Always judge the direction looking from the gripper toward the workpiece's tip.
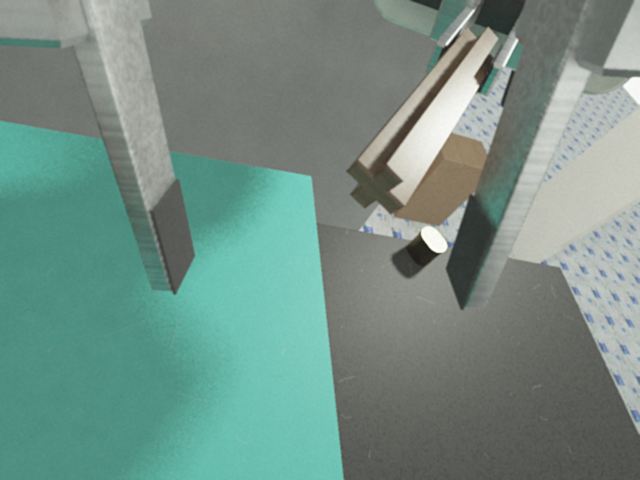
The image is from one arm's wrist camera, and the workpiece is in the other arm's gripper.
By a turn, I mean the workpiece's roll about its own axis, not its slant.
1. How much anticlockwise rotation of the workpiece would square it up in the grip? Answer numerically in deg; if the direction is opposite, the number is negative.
-25
